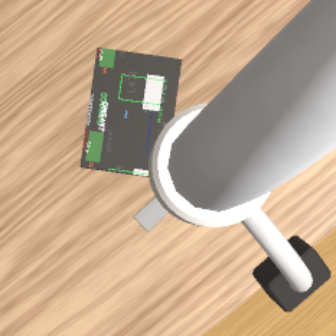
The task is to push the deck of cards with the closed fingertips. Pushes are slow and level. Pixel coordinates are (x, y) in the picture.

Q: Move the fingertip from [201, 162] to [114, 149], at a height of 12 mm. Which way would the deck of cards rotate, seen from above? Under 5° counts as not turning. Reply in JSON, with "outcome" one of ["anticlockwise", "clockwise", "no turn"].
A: {"outcome": "clockwise"}
